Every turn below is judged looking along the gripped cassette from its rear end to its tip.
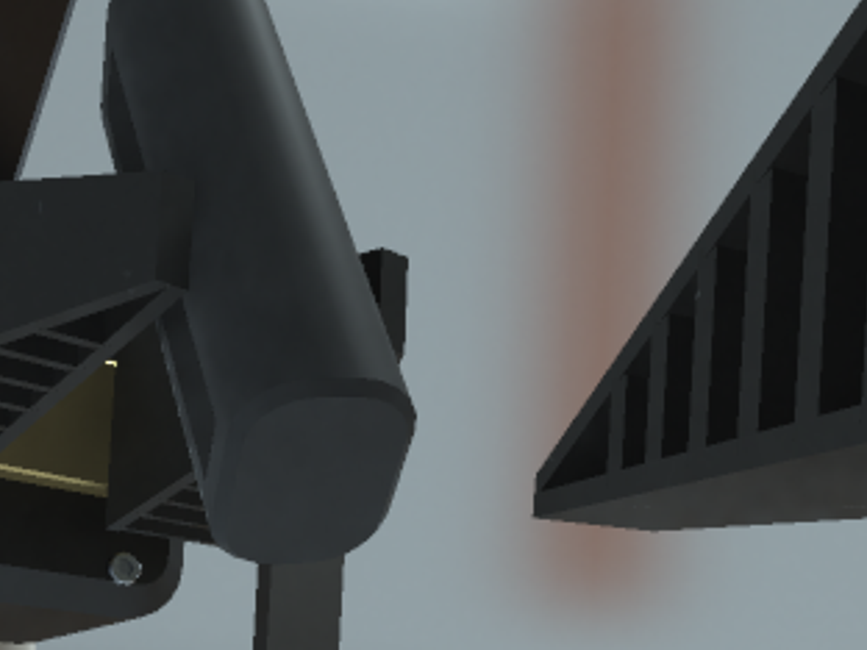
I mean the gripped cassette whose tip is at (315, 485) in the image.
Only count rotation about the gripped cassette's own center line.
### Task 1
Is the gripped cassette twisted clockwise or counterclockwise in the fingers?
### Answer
clockwise
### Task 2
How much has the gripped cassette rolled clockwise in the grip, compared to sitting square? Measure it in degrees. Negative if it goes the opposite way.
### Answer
+19
